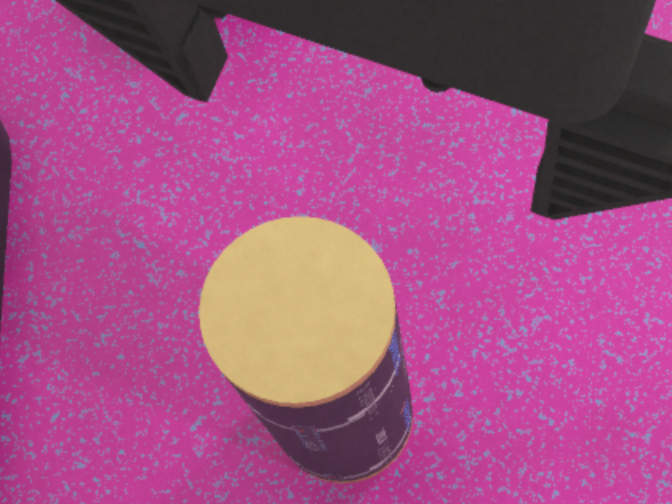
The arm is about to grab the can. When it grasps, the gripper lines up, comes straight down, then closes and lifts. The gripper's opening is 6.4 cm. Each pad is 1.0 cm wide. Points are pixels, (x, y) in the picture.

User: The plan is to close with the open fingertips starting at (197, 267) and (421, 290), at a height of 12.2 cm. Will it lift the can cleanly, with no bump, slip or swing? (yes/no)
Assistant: yes
